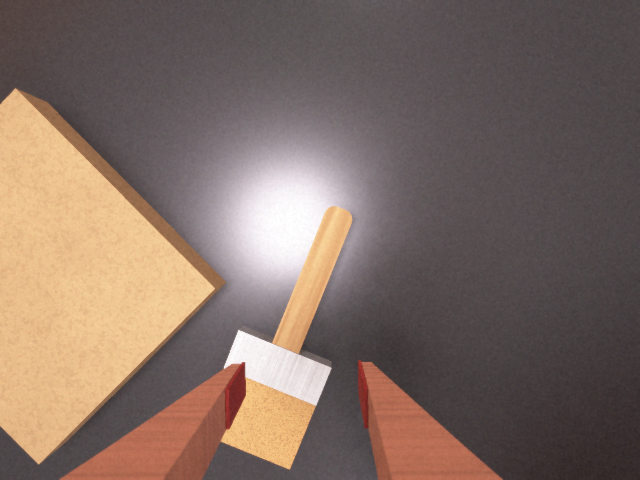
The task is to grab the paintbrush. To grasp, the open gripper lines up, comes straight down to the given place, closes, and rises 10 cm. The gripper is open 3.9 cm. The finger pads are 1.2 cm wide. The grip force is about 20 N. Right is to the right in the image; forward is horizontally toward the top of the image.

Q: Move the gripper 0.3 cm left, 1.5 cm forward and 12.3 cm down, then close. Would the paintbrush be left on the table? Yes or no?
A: No

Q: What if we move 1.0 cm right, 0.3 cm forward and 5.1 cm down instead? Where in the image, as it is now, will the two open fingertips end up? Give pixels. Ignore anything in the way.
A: (287, 333) and (370, 332)

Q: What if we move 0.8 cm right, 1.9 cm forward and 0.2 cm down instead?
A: (269, 323) and (380, 322)

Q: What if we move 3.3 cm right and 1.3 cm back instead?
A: (339, 417) and (452, 416)

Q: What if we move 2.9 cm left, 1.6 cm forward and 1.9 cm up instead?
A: (137, 349) and (265, 347)
